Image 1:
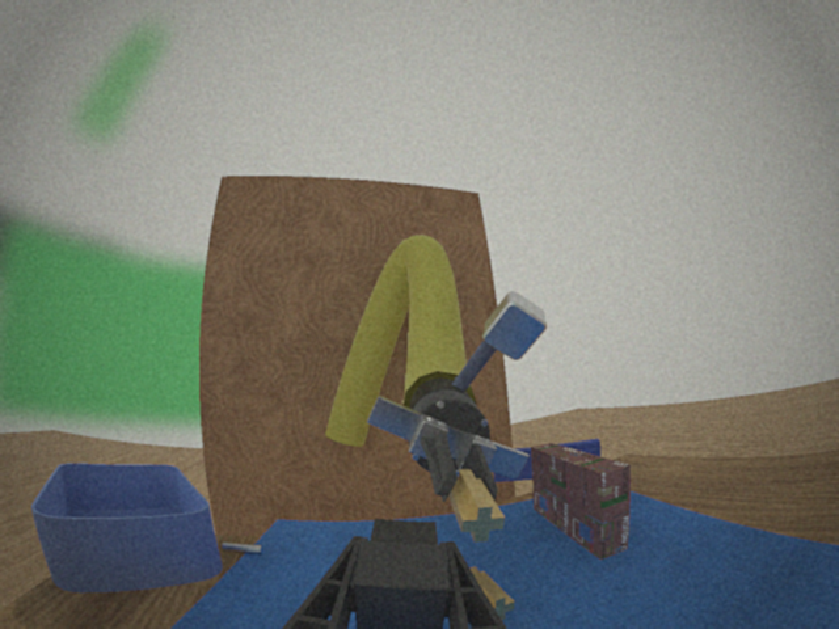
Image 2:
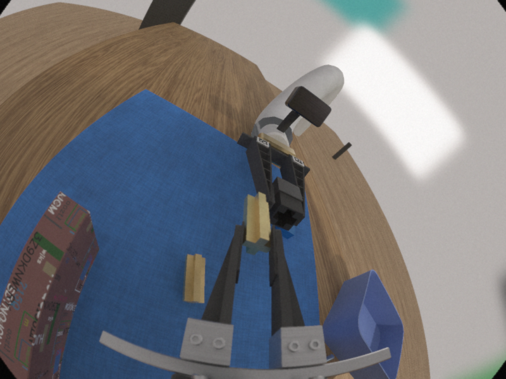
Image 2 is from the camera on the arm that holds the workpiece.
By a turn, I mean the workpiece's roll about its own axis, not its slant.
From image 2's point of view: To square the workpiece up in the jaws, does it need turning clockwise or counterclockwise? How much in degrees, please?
22° counterclockwise
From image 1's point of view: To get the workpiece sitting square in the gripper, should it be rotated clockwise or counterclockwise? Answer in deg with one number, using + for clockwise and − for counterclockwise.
22
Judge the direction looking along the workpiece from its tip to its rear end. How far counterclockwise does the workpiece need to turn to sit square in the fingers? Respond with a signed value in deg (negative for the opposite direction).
-22
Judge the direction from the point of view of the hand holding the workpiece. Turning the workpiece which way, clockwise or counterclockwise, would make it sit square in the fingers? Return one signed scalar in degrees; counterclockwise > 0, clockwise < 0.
22
